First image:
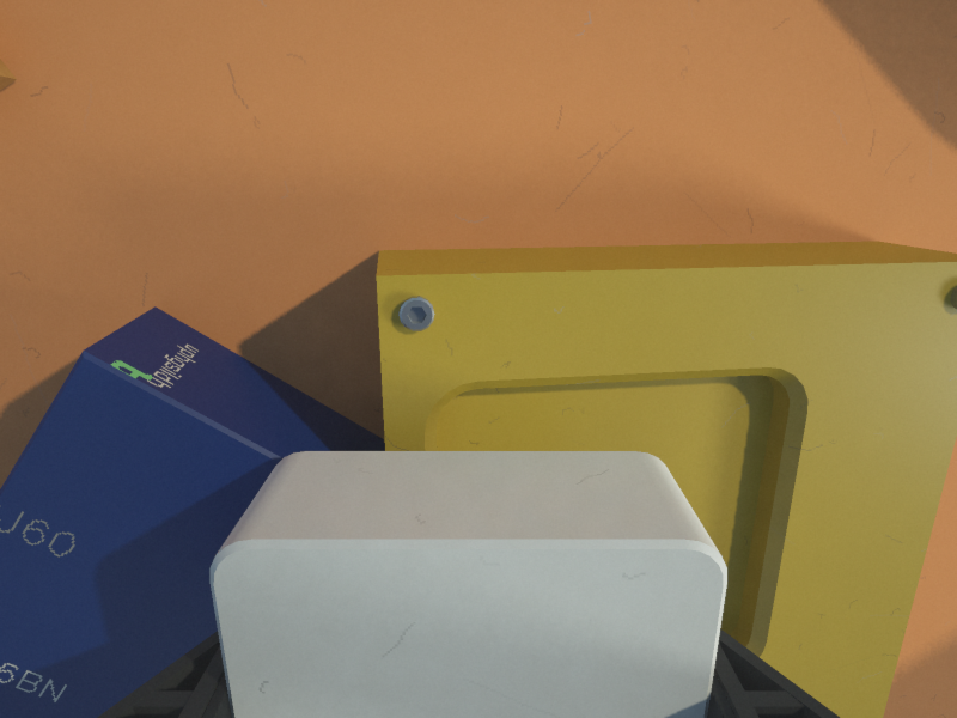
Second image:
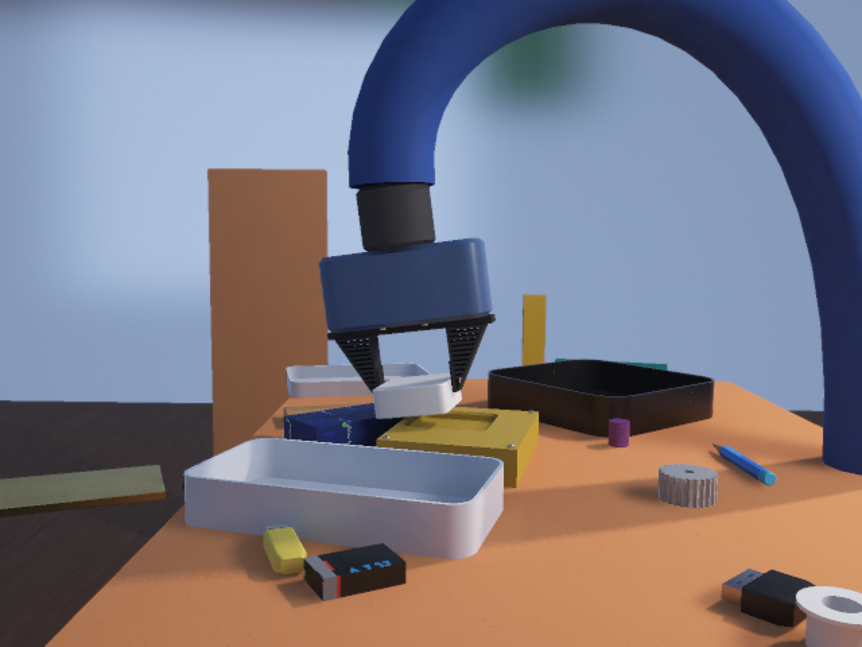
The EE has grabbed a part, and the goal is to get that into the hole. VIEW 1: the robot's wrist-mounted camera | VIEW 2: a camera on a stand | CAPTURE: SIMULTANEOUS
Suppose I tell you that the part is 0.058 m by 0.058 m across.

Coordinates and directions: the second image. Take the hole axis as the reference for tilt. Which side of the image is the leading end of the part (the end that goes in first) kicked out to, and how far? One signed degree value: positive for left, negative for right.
-8°

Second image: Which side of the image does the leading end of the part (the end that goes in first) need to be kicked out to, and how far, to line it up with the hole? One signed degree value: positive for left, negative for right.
8°

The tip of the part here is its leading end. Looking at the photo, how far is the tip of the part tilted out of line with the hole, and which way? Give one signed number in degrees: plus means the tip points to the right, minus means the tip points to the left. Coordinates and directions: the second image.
8°

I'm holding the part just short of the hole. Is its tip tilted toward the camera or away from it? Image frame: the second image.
Toward the camera.

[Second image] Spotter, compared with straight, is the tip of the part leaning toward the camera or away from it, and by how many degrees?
Toward the camera, 2°

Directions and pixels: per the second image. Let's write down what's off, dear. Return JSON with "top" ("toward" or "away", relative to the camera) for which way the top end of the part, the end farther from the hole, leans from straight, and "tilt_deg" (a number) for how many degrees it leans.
{"top": "away", "tilt_deg": 2}

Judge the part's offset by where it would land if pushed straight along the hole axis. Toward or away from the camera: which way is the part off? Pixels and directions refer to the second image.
Away from the camera

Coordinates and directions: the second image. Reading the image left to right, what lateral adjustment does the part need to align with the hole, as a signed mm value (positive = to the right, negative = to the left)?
+26.3 mm

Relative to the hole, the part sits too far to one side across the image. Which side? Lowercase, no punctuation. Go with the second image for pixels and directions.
left
